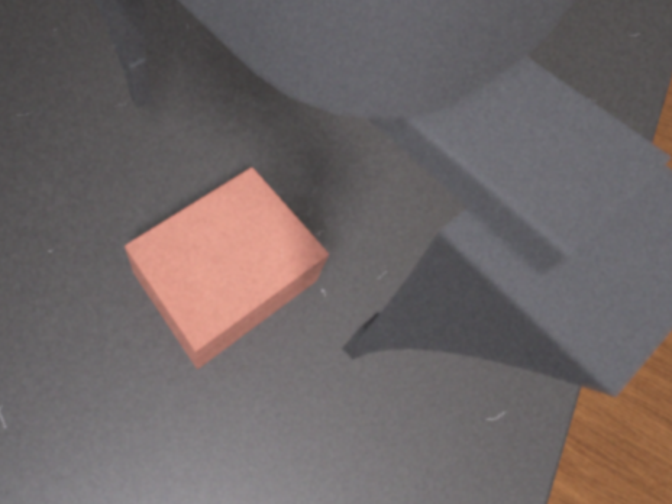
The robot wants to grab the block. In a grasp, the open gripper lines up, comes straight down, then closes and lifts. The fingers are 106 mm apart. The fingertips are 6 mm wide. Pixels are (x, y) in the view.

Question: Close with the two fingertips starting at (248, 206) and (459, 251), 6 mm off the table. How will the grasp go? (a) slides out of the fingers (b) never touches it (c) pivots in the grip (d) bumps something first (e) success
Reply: d
